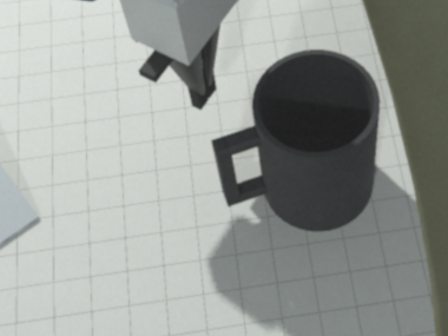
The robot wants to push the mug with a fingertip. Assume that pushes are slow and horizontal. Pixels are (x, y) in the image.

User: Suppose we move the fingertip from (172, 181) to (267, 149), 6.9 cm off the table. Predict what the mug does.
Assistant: It slides along with almost no turn.
